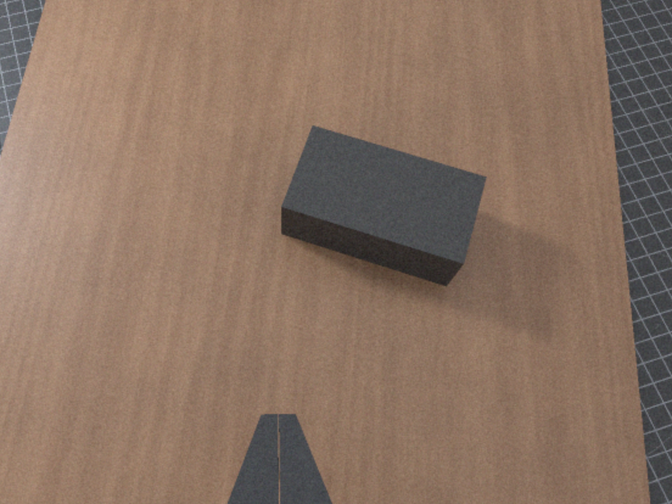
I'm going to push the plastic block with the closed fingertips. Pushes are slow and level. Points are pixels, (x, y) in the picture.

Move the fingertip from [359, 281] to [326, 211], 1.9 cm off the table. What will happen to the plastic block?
It slides, and turns clockwise by about 20° (seen from above).
